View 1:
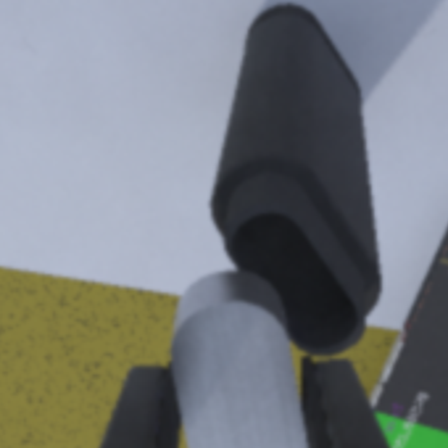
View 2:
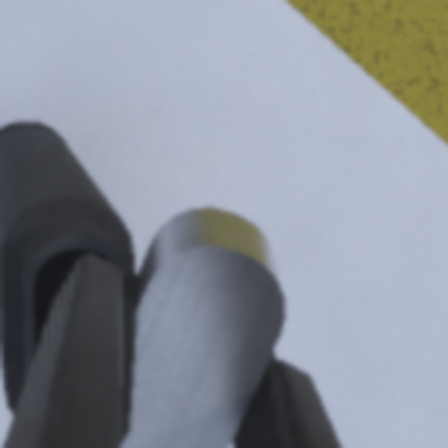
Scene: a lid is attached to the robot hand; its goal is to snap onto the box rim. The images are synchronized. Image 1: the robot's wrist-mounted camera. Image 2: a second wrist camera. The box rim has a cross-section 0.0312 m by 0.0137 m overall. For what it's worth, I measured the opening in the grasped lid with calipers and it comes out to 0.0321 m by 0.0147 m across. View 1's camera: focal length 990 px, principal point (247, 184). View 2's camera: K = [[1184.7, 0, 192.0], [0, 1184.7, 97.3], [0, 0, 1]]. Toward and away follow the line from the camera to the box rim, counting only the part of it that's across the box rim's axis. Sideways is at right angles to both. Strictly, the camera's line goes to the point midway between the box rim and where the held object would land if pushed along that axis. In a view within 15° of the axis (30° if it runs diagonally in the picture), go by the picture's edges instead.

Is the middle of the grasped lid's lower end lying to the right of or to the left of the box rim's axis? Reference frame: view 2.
Right

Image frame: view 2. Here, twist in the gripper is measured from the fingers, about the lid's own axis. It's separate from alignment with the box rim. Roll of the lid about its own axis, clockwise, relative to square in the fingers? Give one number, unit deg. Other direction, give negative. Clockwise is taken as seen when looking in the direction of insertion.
-8

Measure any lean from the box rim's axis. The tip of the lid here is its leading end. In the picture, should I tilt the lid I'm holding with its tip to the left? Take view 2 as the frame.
Yes

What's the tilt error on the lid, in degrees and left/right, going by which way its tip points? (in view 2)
13° right

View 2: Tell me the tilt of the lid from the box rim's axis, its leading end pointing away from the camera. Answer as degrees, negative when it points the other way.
-2

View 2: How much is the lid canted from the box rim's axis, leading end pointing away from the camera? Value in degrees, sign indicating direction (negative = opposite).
-2

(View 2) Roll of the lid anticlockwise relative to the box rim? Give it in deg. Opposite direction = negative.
-23

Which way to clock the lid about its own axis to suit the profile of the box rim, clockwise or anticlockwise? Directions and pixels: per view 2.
Anticlockwise
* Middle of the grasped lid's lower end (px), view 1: (240, 372)
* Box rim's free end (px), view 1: (295, 282)
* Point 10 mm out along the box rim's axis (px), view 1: (294, 315)
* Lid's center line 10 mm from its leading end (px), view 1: (241, 400)
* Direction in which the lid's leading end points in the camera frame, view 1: [-0.02, -0.22, 0.97]
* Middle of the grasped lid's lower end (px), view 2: (183, 326)
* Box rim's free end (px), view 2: (78, 345)
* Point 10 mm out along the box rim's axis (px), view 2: (86, 367)
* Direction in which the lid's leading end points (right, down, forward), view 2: [-0.02, -0.22, 0.97]
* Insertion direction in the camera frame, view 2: [-0.20, -0.09, 0.98]
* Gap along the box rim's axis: 0.0102 m
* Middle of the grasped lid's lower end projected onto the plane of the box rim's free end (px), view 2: (169, 306)
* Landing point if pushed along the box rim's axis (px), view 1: (244, 337)
